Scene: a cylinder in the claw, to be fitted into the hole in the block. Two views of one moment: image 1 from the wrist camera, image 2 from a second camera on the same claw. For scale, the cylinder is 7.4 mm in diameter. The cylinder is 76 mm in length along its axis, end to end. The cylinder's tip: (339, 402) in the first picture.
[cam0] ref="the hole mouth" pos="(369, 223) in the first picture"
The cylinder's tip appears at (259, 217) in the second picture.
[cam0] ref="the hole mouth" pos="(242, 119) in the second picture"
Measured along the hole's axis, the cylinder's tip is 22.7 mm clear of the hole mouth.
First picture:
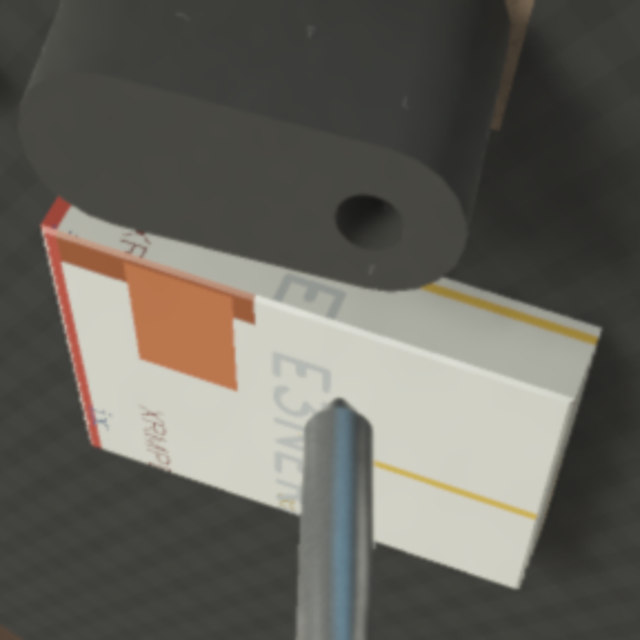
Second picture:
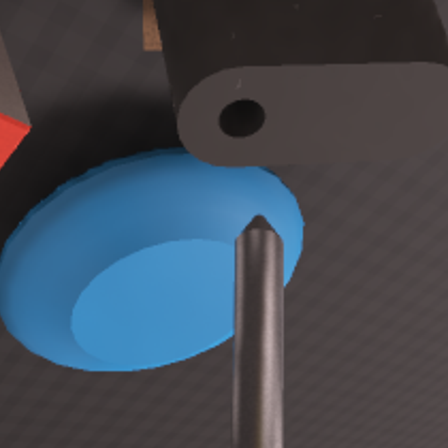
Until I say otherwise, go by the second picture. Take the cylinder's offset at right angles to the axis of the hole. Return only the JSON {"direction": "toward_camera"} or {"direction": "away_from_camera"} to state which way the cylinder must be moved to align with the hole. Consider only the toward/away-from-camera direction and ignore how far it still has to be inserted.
{"direction": "away_from_camera"}
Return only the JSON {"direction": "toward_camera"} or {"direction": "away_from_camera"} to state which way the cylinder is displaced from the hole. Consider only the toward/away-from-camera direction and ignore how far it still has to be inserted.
{"direction": "toward_camera"}
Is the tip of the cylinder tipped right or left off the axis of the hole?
right
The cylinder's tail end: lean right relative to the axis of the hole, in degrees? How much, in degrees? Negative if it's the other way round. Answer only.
-12
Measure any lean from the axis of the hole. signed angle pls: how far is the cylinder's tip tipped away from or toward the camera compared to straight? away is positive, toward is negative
-5°
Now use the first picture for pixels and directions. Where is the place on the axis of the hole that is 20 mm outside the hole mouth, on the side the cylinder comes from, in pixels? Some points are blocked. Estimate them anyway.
(332, 366)
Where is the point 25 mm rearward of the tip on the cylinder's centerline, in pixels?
(335, 591)
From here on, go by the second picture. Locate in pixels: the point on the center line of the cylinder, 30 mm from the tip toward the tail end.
(257, 399)
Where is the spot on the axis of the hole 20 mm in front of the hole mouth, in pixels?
(263, 213)
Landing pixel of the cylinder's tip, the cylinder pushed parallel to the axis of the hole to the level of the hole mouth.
(234, 108)
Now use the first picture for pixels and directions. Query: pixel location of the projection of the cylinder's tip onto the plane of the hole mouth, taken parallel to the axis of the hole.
(380, 240)
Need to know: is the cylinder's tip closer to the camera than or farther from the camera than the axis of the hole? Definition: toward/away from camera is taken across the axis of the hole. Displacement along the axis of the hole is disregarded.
farther
